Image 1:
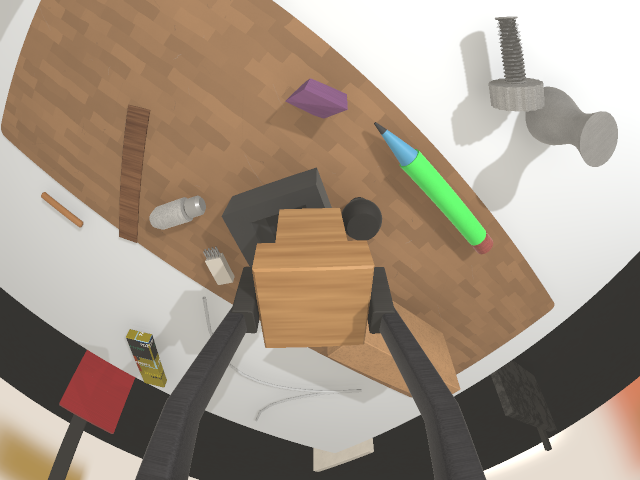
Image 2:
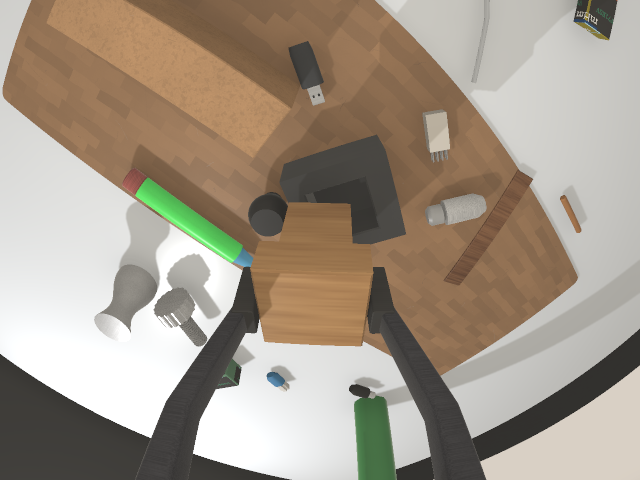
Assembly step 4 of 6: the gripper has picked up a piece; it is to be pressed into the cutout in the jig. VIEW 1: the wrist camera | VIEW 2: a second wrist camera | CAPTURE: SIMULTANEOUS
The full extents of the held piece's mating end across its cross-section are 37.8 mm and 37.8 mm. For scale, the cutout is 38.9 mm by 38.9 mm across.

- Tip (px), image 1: (310, 234)
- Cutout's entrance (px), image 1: (288, 238)
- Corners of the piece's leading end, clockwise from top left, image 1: (279, 209), (339, 207), (338, 257), (283, 258)
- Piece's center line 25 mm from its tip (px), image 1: (311, 256)
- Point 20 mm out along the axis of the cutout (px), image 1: (285, 255)
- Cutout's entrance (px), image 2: (343, 212)
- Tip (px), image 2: (319, 228)
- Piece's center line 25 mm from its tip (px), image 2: (317, 252)
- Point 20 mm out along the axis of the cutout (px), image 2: (345, 228)
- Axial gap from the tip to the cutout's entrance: 8 mm
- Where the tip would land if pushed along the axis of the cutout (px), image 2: (319, 222)
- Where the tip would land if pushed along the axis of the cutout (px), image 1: (310, 228)

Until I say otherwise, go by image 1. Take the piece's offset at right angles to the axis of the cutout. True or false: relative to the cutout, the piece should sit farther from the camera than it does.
True

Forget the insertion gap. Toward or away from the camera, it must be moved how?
Away from the camera

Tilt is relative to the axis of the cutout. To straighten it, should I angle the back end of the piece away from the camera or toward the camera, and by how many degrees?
Away from the camera, 2 degrees

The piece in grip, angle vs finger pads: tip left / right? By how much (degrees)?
3 degrees left

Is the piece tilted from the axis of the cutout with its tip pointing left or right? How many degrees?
3 degrees left

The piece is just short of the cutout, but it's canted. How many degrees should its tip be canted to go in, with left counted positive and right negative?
-3°

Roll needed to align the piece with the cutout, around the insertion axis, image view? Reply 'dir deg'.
ccw 19

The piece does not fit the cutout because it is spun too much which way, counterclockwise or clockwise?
clockwise
